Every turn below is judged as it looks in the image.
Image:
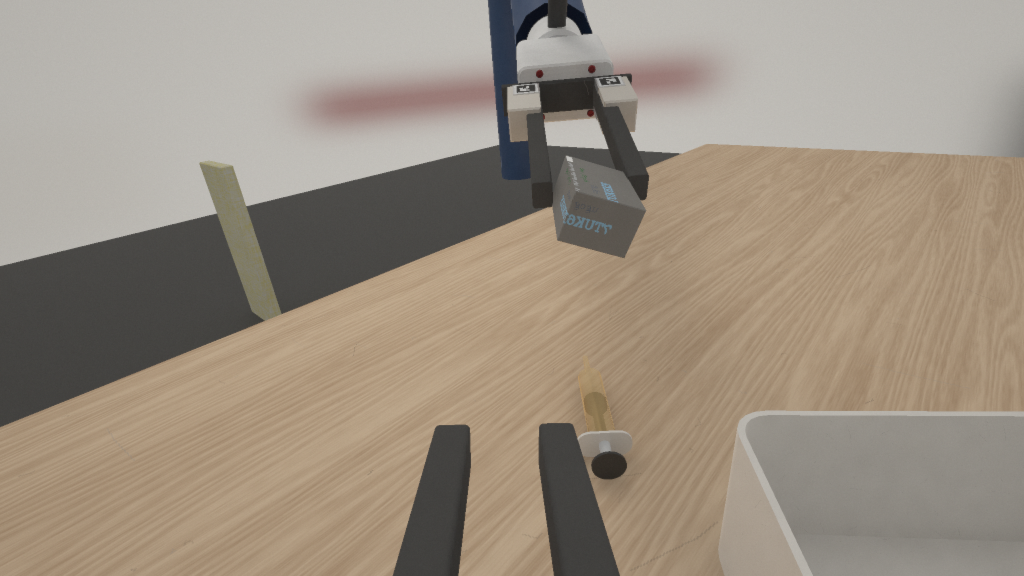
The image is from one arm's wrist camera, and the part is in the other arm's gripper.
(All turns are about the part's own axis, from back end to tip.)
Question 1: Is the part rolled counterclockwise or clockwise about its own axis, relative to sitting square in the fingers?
clockwise

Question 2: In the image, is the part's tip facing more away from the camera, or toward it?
toward
